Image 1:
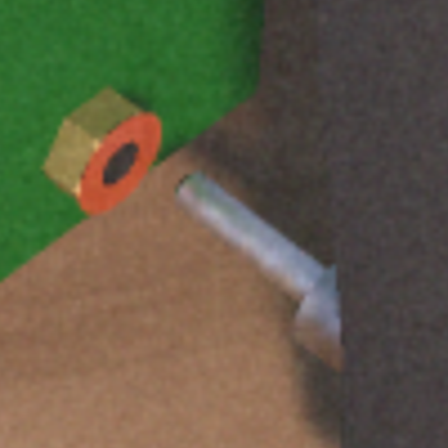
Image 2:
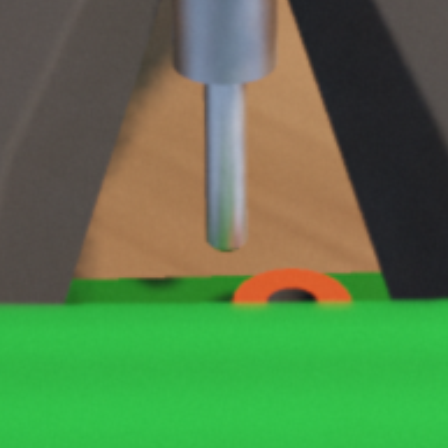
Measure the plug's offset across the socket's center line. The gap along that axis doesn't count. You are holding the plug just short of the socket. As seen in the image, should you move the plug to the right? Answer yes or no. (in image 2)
Yes
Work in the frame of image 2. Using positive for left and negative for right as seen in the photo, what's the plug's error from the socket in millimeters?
+6.1 mm
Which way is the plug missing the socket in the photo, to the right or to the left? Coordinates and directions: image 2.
It's missing it to the left.
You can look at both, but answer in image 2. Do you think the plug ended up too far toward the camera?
No
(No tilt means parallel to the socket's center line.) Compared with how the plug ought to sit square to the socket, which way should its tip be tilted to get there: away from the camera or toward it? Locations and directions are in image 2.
Away from the camera
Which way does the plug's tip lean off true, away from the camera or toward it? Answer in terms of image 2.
Toward
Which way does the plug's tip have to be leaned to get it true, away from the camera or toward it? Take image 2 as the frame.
Away
